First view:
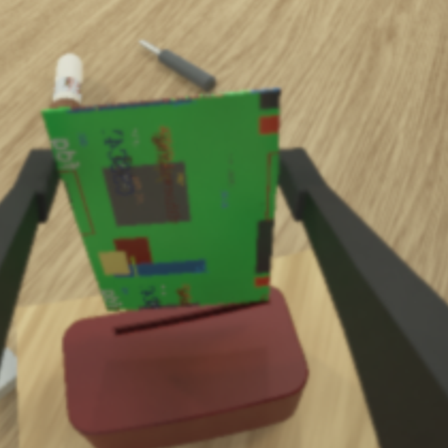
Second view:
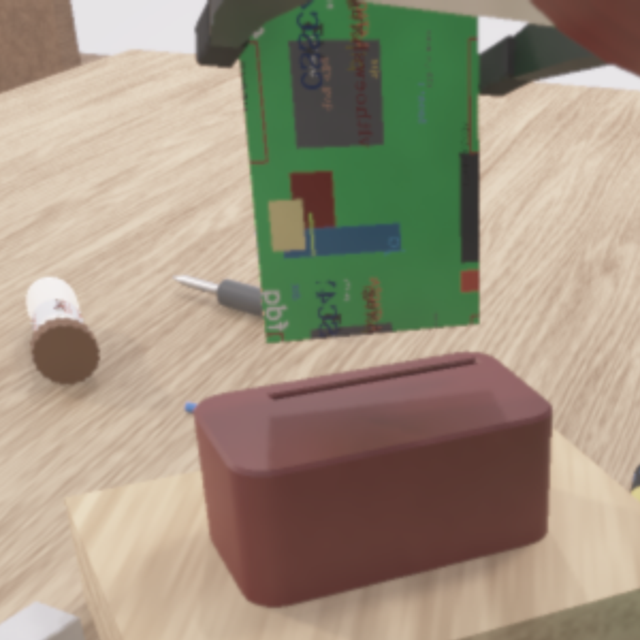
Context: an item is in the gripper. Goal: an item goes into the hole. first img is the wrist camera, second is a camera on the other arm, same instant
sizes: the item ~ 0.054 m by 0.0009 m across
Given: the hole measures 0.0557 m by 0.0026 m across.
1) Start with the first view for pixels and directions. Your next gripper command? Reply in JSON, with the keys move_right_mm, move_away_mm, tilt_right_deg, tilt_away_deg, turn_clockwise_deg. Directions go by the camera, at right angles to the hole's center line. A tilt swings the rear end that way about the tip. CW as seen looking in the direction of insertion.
{"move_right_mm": 0.8, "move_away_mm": 2.0, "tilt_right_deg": -1, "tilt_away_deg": -4, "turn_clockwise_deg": -8}
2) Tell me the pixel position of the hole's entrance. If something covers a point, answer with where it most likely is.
x=191, y=316
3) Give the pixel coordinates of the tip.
x=187, y=306
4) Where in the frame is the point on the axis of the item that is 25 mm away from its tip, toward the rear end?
x=181, y=263
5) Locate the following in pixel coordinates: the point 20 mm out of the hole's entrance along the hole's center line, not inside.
x=187, y=290
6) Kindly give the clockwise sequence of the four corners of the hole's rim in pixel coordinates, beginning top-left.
x=113, y=328, x=267, y=296, x=269, y=302, x=114, y=334
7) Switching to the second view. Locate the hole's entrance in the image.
x=378, y=377
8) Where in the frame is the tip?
x=375, y=333
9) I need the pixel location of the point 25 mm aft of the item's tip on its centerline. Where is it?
x=370, y=232
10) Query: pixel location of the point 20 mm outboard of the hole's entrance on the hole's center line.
x=375, y=302
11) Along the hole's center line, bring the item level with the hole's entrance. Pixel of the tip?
x=377, y=381
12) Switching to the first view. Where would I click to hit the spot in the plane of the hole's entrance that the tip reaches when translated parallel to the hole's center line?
x=190, y=322
